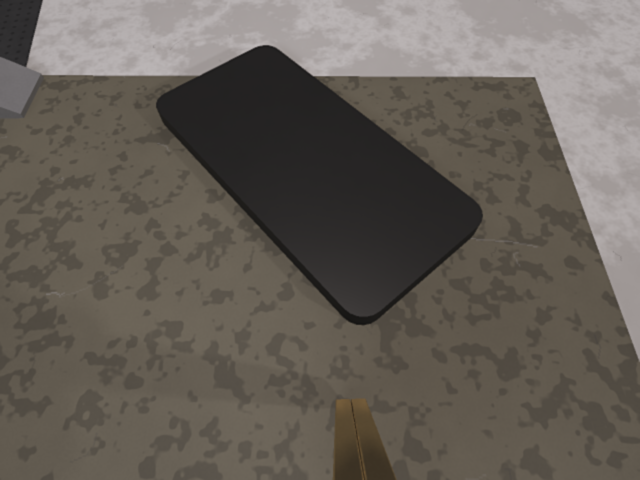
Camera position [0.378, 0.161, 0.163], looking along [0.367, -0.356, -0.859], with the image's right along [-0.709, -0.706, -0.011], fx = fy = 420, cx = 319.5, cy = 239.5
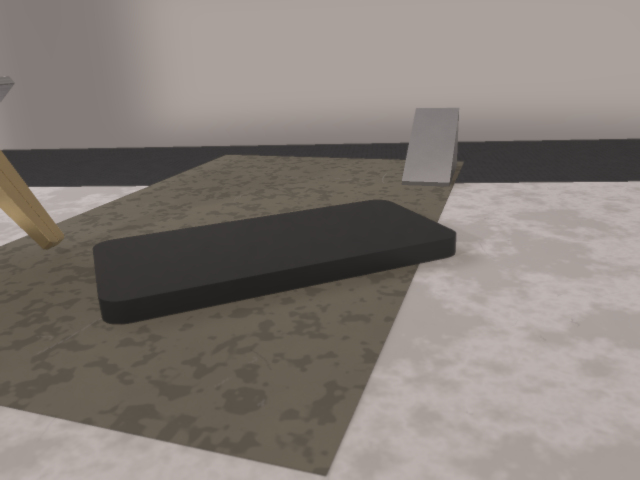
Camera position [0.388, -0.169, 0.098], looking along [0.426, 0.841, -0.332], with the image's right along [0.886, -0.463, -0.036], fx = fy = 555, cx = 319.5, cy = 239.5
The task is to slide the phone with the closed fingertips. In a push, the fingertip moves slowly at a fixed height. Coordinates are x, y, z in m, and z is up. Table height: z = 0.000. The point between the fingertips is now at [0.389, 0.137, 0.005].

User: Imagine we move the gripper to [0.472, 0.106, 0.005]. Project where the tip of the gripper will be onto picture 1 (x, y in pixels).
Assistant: [262, 219]

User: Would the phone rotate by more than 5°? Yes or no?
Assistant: No
